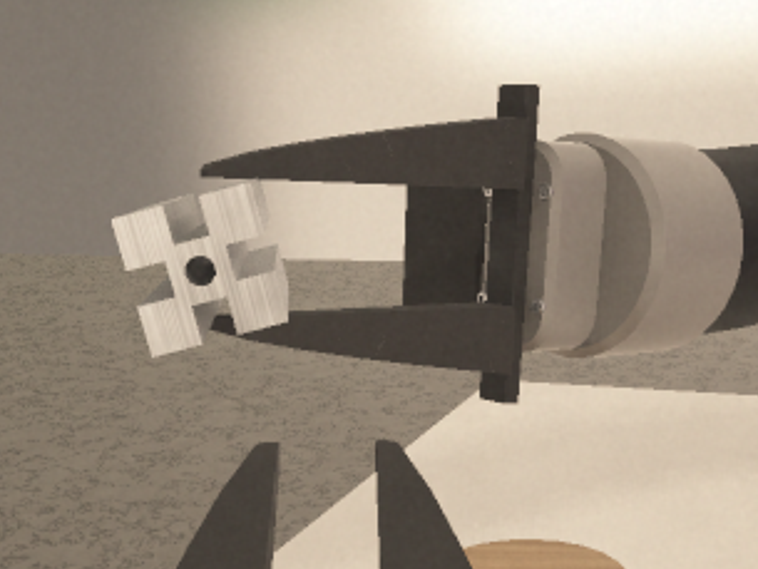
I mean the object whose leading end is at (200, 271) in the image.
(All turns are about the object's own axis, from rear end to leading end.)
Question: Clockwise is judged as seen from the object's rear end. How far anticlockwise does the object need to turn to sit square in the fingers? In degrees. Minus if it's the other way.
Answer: +17
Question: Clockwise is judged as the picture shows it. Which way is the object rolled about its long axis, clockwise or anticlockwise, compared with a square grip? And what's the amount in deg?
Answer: anticlockwise, 17°
